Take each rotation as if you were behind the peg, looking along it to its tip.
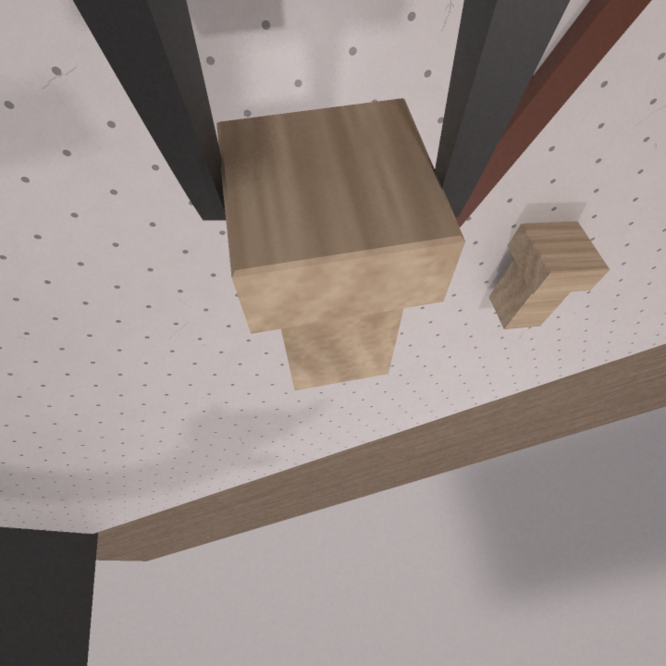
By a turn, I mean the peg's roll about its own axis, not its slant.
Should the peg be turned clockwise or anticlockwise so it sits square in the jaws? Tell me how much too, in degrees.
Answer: 11 degrees clockwise
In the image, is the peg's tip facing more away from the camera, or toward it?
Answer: Away
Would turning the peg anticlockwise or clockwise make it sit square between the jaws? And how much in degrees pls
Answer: 11 degrees clockwise
